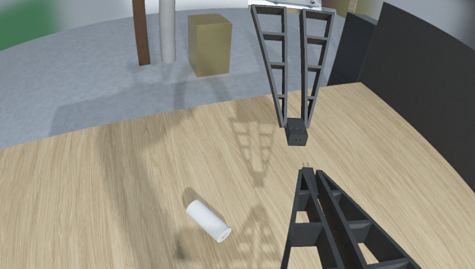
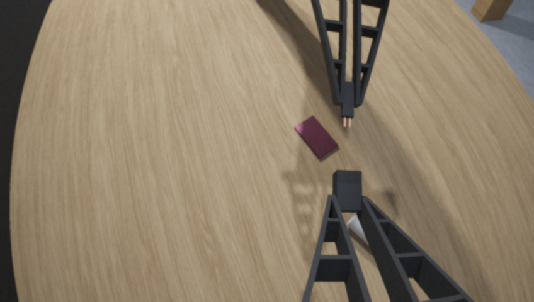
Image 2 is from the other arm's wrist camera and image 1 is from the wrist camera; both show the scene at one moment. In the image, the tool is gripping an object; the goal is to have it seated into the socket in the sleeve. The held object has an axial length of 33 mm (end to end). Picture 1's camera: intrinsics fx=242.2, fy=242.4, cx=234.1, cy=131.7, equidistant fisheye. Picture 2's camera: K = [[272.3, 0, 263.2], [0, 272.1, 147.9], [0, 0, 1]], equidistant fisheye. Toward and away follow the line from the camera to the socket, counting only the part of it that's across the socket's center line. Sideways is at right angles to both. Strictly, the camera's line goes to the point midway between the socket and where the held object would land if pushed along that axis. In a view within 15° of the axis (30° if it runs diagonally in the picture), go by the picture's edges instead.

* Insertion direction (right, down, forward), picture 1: [0.03, -0.63, 0.78]
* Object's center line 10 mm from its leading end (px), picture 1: [307, 172]
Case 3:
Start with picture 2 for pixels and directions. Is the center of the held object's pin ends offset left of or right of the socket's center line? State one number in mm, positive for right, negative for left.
1
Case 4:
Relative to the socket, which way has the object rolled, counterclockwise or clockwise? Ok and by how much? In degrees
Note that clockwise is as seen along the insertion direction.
Can't tell exactly from this view: somewhere between 24 degrees clockwise and 26 degrees counterclockwise. I'd look again from closer, or from another side.
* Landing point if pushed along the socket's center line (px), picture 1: [298, 137]
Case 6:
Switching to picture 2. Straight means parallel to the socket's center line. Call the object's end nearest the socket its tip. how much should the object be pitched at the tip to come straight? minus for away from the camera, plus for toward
+4°
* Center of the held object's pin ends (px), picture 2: [347, 127]
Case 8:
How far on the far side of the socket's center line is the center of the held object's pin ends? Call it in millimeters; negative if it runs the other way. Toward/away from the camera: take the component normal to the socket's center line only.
-3
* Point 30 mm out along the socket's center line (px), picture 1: [304, 166]
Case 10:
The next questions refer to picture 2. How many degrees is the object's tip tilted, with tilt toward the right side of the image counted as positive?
-3°
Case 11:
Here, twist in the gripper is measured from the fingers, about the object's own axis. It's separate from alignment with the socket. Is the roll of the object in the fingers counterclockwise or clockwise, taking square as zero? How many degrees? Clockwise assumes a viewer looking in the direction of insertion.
Can't tell exactly from this view: probably between 13 degrees clockwise and 37 degrees counterclockwise. A closer look or another angle would help.
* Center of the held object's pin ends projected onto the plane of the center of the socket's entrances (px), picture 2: [348, 171]
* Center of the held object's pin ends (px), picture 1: [305, 162]
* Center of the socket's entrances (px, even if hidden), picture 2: [346, 172]
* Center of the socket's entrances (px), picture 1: [298, 140]
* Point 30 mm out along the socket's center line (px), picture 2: [345, 128]
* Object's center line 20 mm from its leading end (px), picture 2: [347, 99]
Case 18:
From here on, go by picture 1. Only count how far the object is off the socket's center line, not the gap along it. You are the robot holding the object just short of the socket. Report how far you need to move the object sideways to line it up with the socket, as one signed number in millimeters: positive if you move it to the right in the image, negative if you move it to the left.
-1 mm
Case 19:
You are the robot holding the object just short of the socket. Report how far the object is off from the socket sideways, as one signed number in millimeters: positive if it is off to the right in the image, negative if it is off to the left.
+1 mm
